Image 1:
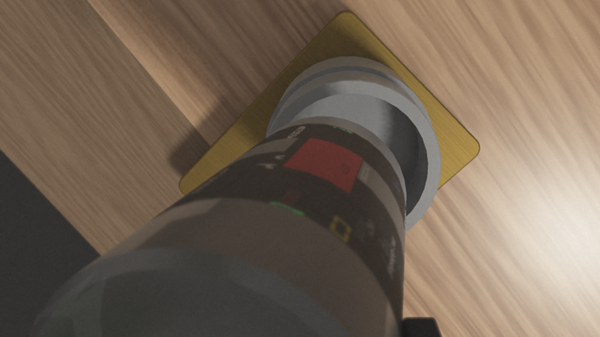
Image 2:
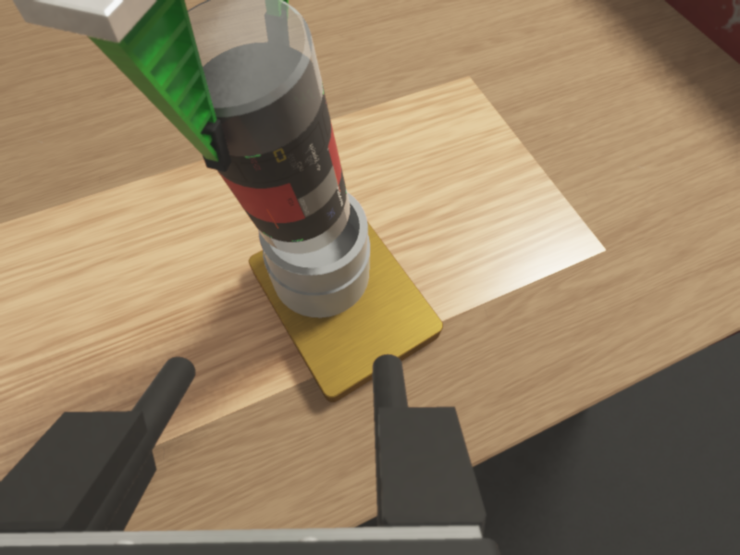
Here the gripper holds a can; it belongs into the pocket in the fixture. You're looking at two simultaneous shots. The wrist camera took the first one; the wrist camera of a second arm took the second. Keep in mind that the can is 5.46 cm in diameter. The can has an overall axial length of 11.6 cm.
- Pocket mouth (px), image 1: (350, 169)
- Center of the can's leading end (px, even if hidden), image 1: (324, 194)
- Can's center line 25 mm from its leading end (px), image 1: (311, 218)
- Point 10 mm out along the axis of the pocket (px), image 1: (350, 177)
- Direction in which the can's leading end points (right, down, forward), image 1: [0.20, -0.24, 0.95]
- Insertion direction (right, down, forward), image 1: [0.07, -0.30, 0.95]
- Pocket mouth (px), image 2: (313, 226)
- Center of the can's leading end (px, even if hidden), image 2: (303, 211)
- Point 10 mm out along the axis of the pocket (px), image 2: (311, 217)
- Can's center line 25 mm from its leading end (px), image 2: (293, 188)
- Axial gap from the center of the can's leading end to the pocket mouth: 29 mm
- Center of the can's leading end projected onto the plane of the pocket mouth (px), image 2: (308, 238)
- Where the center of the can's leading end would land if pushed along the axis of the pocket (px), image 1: (326, 168)

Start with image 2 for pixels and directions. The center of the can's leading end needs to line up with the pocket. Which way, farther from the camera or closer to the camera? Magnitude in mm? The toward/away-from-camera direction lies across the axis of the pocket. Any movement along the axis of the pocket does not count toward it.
8 mm farther

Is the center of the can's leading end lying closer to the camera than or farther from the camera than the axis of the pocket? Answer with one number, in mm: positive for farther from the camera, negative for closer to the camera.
-8

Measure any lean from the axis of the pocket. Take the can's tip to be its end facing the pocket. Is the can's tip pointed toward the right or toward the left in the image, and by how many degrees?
Toward the right, 6.4°

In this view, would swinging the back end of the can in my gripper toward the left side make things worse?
Yes
